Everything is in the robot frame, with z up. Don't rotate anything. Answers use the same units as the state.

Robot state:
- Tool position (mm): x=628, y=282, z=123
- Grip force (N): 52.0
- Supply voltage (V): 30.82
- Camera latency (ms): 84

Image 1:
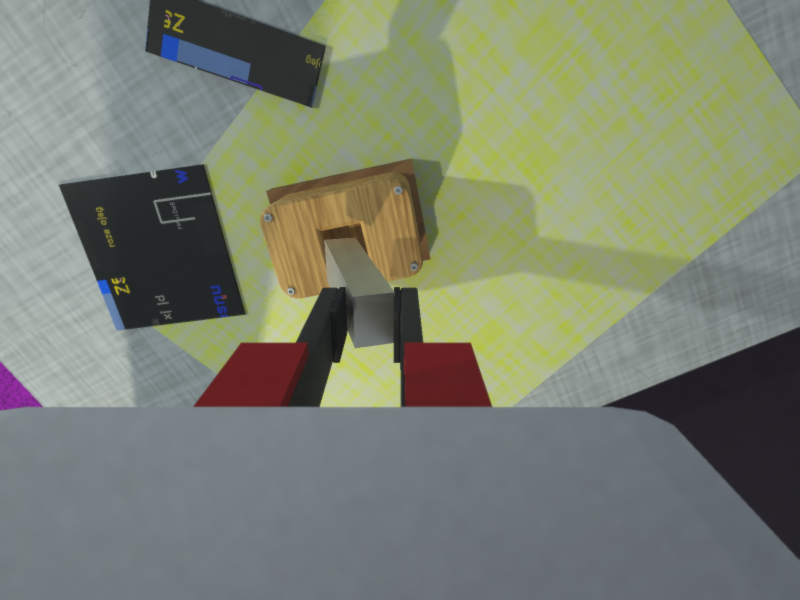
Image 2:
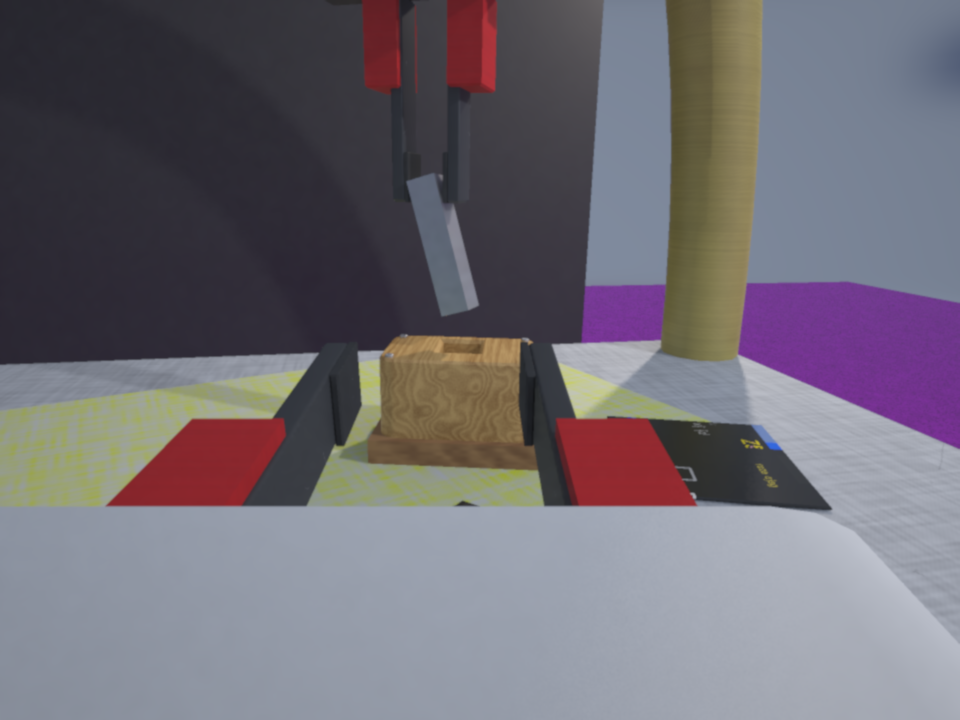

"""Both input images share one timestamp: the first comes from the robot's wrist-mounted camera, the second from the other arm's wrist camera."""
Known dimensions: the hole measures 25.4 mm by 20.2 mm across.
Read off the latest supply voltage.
30.82 V
